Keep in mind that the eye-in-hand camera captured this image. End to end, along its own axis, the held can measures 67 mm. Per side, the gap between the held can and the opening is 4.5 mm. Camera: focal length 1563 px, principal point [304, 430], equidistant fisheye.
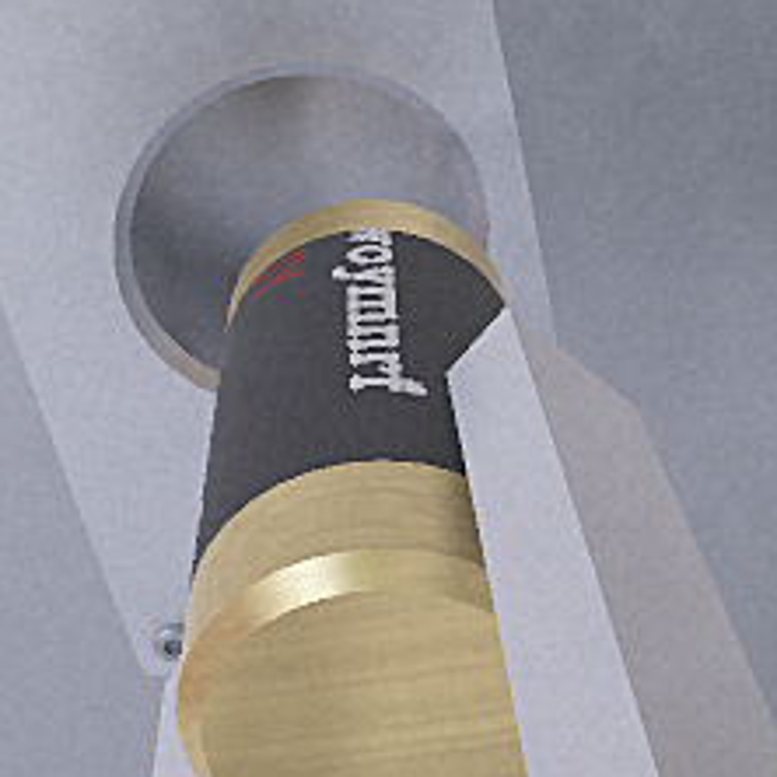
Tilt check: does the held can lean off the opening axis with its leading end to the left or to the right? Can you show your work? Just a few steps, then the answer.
Leading end at [369, 322]
50 mm back along its center line: [378, 596]
If it were straight, that would be at [462, 591]
The difference has a component of 81.0 px to the left
At about 12.23 px/mm, that's 81.0 / 12.23 = 6.6 mm
Its rear end leans asin(6.6 / 50) = 8° that way, so its leading end points to the right
Final answer: right
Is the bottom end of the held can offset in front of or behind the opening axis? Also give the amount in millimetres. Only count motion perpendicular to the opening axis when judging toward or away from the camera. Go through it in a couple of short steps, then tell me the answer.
Leading end at [369, 322], opening at [303, 244]
Gap along the axis ≈ 13.2 mm
Pushed straight in, it lands at [352, 273]
Its miss has a component of 42.2 px away from the viewer
Scale that way ≈ 7.82 px/mm
Offset = 42.2 / 7.82 = 5.4 mm
Final answer: 5.4 mm behind
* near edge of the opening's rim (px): [251, 89]
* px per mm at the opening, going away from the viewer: 7.9
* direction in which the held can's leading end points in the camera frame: [0.02, -0.51, 0.86]
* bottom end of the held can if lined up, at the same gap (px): [317, 292]
